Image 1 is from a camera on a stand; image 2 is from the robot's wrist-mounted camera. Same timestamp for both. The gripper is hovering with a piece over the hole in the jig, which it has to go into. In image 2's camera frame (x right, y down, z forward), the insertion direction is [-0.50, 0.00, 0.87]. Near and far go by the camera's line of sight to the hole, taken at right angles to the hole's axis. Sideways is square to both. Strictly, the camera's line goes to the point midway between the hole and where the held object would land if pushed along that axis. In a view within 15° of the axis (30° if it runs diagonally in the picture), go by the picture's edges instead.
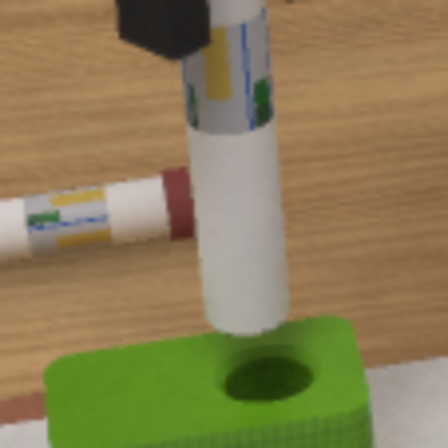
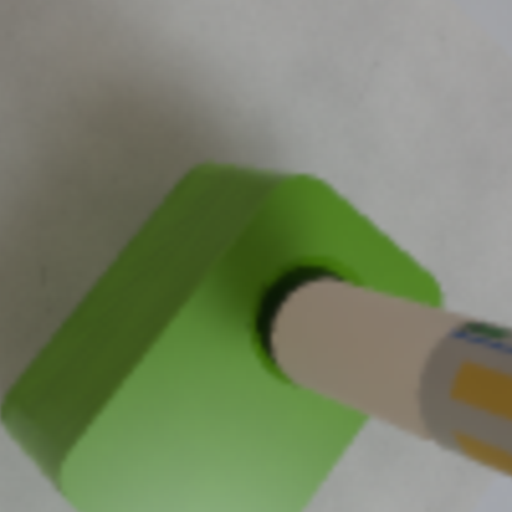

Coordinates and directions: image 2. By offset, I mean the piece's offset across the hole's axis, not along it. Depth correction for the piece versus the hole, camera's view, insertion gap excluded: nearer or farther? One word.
farther

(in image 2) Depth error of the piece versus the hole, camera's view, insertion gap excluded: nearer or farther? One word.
nearer

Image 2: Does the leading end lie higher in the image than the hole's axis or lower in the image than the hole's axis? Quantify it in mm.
Lower, 1.4 mm

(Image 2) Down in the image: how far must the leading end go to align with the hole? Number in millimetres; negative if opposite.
-1.4

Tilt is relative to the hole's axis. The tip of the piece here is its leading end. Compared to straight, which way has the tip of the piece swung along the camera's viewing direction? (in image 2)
Toward the camera

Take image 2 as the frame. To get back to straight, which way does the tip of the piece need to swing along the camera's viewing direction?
Away from the camera

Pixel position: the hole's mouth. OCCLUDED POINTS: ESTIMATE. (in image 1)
(267, 373)

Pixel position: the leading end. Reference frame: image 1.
(247, 314)

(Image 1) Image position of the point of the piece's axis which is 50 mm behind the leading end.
(228, 97)

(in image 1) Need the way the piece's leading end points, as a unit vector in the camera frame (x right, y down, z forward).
[0.03, 0.86, 0.51]

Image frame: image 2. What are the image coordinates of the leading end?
(320, 333)

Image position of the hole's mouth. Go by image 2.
(312, 321)

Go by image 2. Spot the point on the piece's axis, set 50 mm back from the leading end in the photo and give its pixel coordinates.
(490, 392)

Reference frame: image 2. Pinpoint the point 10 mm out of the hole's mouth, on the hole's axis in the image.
(335, 329)

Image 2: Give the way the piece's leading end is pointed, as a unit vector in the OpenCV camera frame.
[-0.55, -0.01, 0.83]

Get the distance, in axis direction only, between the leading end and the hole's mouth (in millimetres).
12.5 mm

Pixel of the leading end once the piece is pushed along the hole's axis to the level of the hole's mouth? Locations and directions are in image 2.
(291, 322)

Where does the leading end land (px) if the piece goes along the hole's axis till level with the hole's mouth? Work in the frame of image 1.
(254, 367)
